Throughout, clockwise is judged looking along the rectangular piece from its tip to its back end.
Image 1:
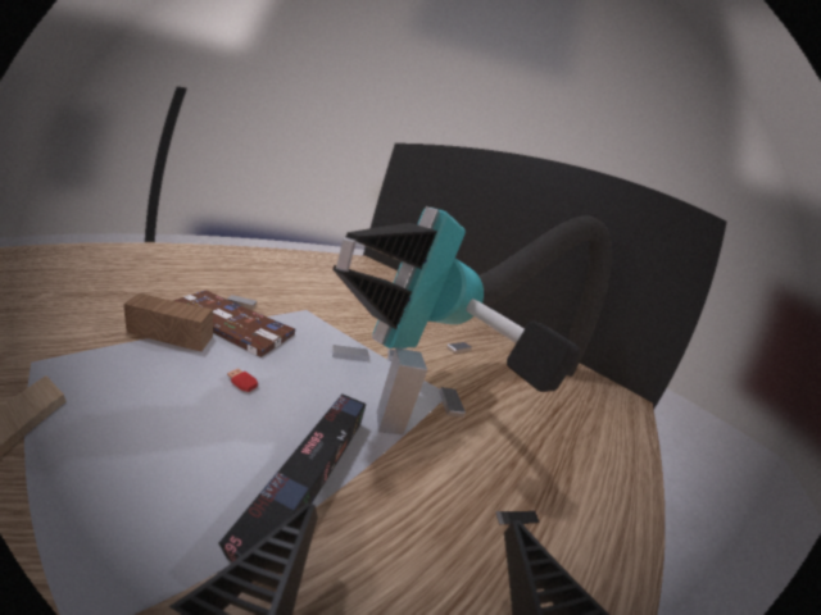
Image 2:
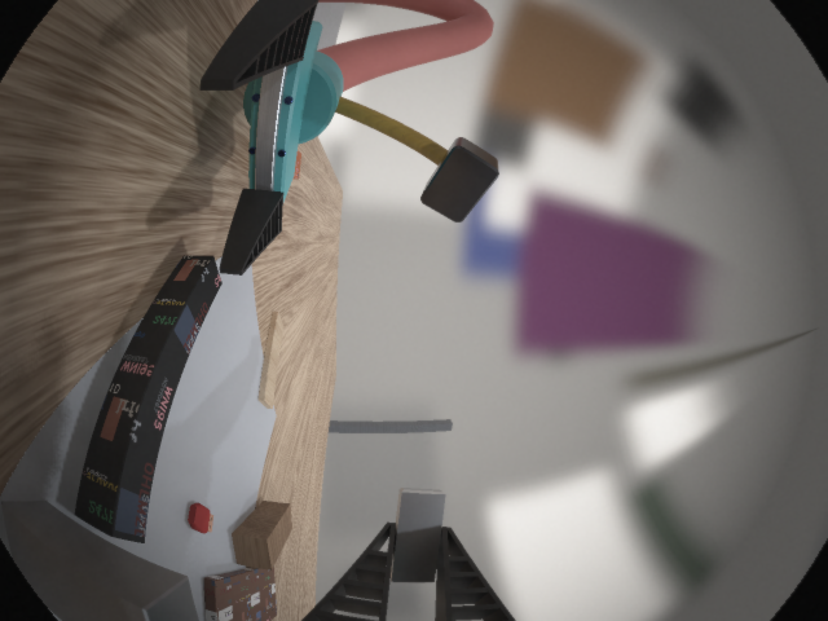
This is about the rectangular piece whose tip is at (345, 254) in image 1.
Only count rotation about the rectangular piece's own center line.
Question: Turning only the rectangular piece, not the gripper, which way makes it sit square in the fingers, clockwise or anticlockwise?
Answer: clockwise

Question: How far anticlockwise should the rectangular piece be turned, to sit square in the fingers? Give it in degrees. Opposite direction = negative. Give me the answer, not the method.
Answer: -8
